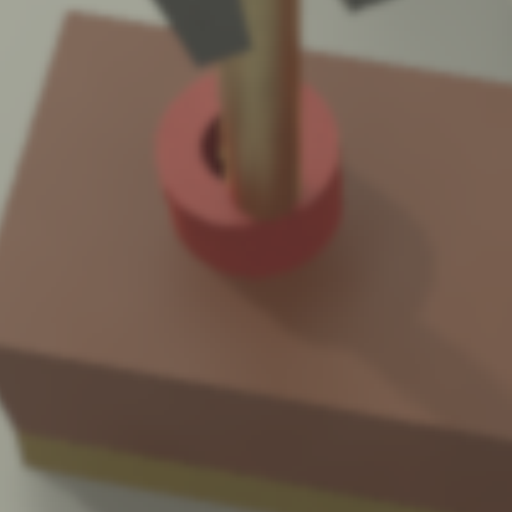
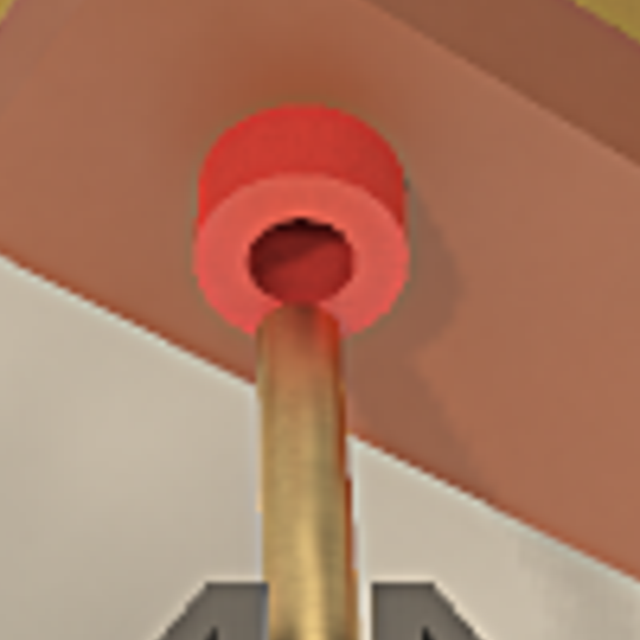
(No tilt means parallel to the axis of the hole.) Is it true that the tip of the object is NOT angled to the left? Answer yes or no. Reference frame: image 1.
no

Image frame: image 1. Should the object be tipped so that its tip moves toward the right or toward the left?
Its tip should move toward the right.

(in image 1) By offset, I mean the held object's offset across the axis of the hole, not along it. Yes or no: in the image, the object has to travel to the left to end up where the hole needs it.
Yes

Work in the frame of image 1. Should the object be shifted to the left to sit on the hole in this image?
Yes

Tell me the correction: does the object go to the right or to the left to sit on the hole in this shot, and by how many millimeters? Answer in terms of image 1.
To the left, 1 millimeter

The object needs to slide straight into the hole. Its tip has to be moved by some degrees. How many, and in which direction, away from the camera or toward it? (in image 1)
4.2 degrees, toward the camera.

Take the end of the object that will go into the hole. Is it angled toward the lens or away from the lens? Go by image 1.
Away from the lens

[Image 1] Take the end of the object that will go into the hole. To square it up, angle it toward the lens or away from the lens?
Toward the lens

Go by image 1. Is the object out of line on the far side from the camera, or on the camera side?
On the camera side, 6 mm.

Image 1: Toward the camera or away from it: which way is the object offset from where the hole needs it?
Toward

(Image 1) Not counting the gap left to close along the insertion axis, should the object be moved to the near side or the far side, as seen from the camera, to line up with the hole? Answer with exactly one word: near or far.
far
